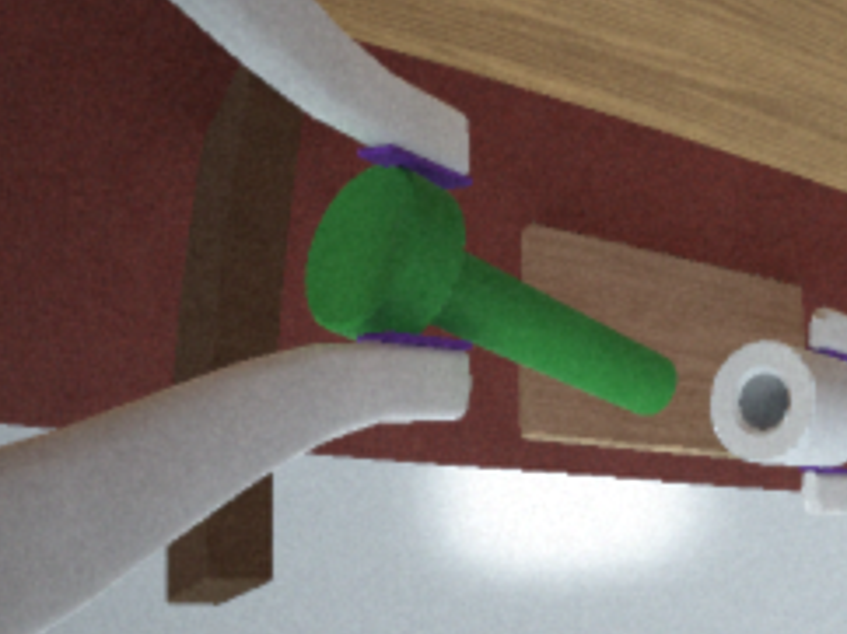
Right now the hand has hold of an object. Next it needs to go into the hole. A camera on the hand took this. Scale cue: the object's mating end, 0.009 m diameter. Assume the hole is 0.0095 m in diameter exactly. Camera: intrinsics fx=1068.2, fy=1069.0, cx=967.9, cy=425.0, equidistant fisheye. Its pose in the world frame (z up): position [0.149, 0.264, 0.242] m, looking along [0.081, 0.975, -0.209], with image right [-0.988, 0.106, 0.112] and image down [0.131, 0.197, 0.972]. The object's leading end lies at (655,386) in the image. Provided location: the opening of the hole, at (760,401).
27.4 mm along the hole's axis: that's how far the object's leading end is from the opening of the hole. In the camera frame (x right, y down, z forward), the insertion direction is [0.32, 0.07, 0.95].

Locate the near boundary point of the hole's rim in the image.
(785,405)
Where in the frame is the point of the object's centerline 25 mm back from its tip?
(543,333)
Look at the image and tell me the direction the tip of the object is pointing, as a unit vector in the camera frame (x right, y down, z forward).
[0.31, 0.23, 0.92]
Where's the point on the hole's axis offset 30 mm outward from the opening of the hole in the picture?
(655,382)
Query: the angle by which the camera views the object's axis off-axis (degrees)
38
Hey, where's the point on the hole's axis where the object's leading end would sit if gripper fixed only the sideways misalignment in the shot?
(665,384)
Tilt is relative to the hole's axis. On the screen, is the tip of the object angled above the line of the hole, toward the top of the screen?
No
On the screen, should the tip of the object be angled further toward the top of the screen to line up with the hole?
Yes
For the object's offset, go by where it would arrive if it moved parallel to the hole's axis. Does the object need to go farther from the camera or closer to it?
Closer to the camera, by 1.8 mm.
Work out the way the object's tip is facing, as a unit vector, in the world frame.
[-0.20, 0.98, 0.07]
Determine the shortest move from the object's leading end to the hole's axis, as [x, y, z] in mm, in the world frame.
[-1.8, -0.4, 0.0]
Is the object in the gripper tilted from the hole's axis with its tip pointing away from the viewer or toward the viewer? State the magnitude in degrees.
2 degrees toward
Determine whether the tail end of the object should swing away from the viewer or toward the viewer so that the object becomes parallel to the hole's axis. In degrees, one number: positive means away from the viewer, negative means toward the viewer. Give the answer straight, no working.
-2
